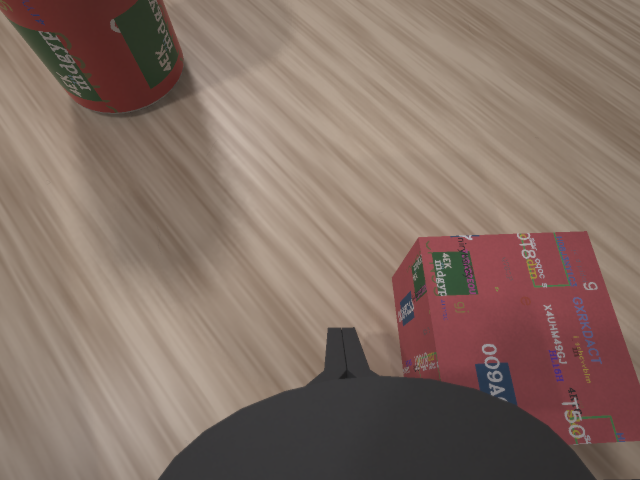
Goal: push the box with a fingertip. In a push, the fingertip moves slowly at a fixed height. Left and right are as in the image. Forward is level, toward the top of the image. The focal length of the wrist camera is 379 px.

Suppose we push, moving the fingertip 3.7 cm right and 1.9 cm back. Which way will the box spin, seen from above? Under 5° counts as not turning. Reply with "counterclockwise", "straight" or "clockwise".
counterclockwise

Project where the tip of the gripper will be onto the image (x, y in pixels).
(451, 402)

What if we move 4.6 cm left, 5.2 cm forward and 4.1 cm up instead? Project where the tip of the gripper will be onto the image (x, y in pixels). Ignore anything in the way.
(198, 153)

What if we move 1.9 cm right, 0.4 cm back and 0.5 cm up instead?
(397, 355)
